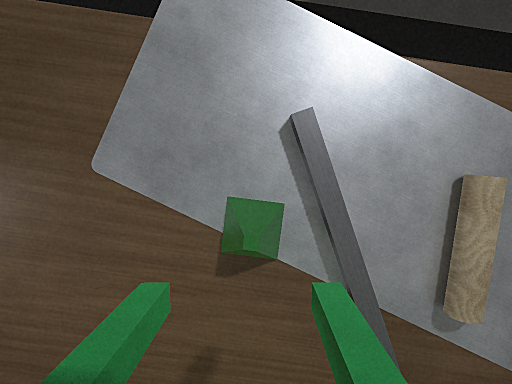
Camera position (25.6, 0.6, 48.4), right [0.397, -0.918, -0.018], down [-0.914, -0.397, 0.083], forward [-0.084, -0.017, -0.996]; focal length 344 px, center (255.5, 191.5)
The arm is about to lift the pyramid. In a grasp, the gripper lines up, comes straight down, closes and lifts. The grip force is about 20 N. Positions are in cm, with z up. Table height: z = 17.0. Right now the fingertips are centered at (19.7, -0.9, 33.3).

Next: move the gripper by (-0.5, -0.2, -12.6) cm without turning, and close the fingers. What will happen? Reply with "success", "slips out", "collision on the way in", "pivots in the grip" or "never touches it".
success

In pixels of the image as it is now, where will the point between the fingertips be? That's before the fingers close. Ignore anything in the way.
(249, 242)

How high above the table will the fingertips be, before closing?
3.7 cm

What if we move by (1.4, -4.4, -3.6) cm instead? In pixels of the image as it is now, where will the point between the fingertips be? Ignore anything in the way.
(327, 280)

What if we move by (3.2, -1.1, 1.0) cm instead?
(294, 248)

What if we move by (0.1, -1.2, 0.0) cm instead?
(267, 304)

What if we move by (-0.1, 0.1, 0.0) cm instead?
(237, 297)
